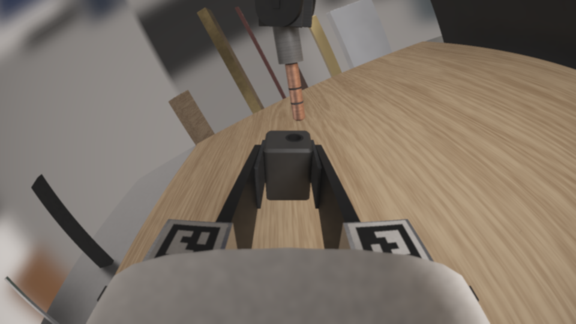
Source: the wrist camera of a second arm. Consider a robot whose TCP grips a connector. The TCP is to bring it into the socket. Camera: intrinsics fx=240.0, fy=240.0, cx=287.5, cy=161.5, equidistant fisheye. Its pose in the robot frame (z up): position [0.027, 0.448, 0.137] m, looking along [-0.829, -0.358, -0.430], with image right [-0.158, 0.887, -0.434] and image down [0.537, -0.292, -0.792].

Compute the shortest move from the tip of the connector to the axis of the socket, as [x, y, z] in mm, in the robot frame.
[2.5, -1.9, 1.0]
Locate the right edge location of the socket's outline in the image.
(301, 137)
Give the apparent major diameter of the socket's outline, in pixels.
13
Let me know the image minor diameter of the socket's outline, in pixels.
6
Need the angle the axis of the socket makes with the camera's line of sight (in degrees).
63
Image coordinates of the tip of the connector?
(299, 119)
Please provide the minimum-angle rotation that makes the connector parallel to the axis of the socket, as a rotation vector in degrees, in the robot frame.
[-9, 2, -1]
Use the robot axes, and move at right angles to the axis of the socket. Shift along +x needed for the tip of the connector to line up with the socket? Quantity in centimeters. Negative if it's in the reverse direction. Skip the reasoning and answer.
+0.2
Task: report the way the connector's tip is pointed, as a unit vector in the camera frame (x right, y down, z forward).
[0.15, 0.86, 0.49]
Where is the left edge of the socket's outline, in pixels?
(287, 137)
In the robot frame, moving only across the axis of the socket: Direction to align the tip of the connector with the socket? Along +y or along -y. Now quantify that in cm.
0.2 cm -y
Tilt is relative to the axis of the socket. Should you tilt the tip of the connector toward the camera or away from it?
away
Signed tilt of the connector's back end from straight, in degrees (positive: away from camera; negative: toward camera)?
+3°
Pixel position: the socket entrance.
(294, 137)
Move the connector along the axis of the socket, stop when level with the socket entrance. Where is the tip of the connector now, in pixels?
(299, 135)
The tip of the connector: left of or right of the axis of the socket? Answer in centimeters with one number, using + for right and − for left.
+0.2
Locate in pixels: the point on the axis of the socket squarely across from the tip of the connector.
(294, 121)
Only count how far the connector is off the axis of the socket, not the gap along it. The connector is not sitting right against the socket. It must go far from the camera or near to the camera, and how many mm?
Near to the camera, by 2 mm.
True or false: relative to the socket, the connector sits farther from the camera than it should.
True
